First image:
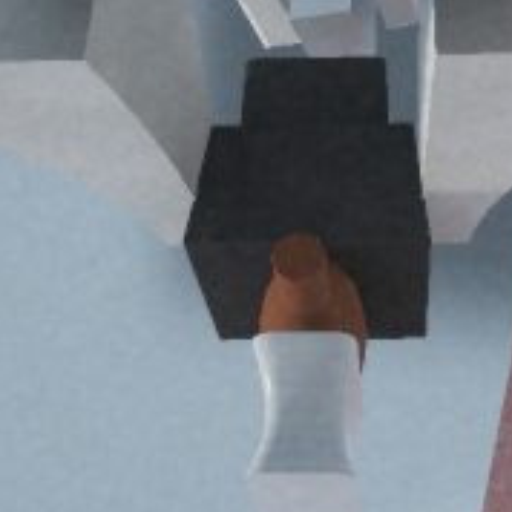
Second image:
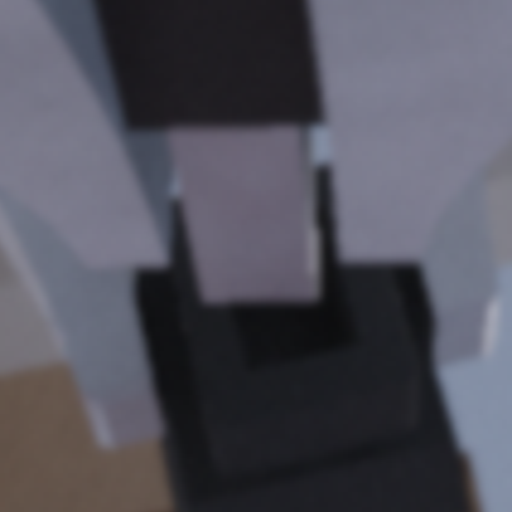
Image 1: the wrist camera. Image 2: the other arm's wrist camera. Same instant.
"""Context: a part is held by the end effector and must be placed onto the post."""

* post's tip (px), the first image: [333, 42]
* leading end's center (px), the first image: [320, 105]
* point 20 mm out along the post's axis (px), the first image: [329, 156]
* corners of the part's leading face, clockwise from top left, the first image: [243, 57], [387, 54], [388, 147], [263, 149]
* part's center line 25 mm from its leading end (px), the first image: [316, 260]
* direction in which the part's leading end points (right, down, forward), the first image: [0.00, -0.86, 0.51]
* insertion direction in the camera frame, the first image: [0.01, -0.86, 0.50]
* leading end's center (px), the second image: [285, 286]
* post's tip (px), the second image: [260, 229]
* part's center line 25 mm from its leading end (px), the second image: [296, 395]
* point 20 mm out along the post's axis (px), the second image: [275, 330]
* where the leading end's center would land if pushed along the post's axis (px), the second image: [277, 227]
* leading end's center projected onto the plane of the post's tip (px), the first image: [323, 43]
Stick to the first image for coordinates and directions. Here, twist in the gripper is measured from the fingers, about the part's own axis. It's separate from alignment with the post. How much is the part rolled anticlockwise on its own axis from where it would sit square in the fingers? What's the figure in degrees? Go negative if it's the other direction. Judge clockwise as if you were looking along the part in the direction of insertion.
0
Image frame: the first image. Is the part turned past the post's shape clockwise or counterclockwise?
clockwise
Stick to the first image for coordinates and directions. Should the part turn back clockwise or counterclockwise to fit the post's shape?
counterclockwise
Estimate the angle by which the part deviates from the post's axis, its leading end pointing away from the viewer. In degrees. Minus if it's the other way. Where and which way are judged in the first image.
1
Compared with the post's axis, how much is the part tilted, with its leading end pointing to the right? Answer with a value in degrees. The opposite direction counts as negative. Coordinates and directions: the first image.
-1
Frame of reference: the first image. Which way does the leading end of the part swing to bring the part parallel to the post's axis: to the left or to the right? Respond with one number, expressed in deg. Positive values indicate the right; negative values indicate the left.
1
